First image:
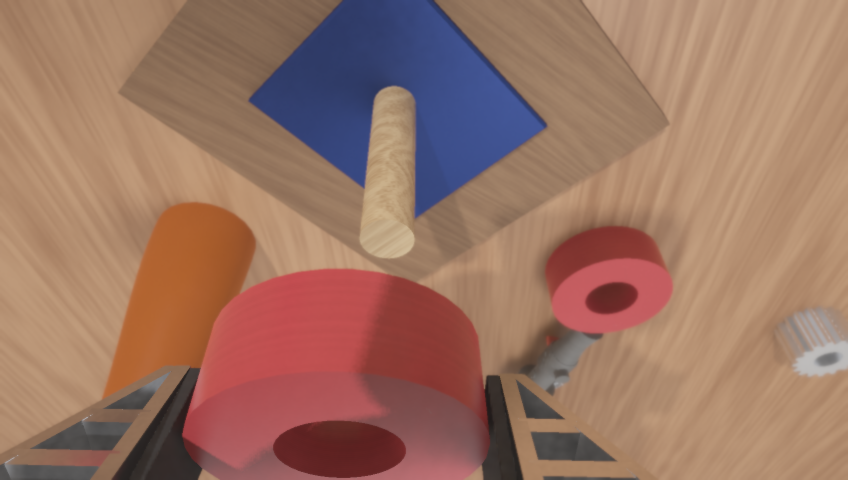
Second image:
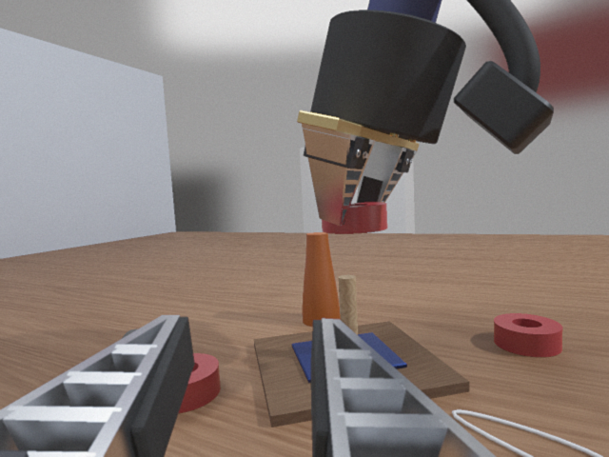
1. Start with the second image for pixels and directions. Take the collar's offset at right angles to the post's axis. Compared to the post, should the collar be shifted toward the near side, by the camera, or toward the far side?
Toward the near side, 3 mm.
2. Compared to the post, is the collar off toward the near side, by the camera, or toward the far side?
Toward the far side, 3 mm.
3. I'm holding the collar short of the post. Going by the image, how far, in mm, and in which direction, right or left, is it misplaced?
6 mm, right
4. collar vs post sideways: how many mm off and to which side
6 mm, right
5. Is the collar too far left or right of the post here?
right
